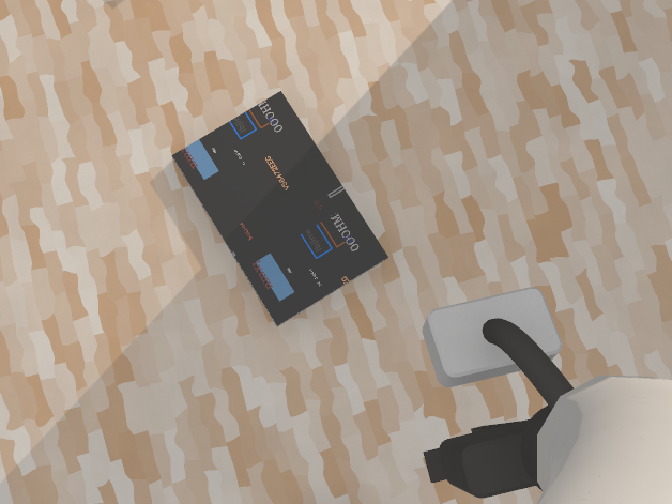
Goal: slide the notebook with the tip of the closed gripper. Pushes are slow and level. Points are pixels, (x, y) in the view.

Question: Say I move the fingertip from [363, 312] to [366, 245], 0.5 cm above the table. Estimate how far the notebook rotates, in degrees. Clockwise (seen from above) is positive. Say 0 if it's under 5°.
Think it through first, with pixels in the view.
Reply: In the view, it goes mostly up.
The center of mass is at [279, 207].
The push's line passes right of the center of mass.
Pushing up, right of the center of mass, turns it counterclockwise.
Answer: -12
